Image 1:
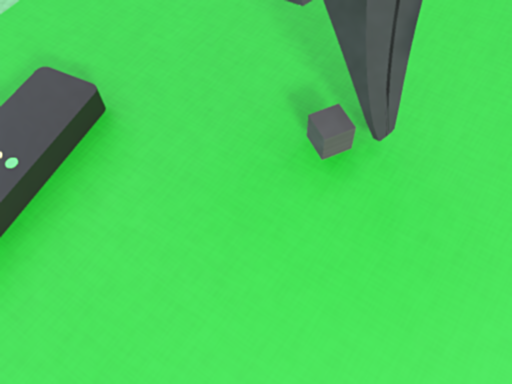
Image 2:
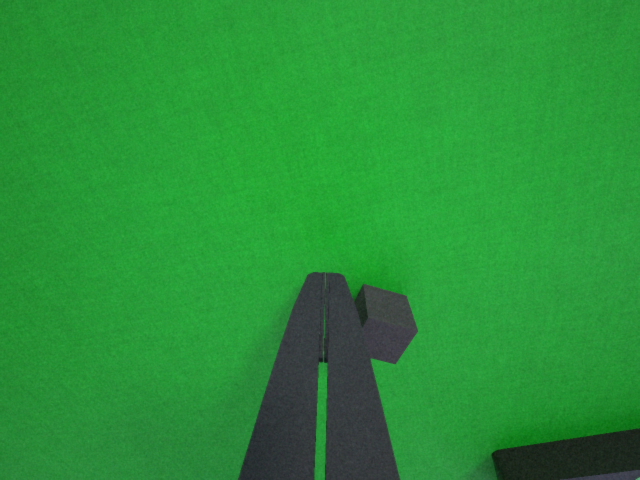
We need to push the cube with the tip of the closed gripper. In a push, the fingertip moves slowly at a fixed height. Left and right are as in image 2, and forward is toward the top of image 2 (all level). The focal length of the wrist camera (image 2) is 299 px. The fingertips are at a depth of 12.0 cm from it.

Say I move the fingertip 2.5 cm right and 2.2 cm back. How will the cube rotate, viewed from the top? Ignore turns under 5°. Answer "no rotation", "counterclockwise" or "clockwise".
clockwise

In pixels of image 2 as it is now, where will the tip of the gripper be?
(381, 317)
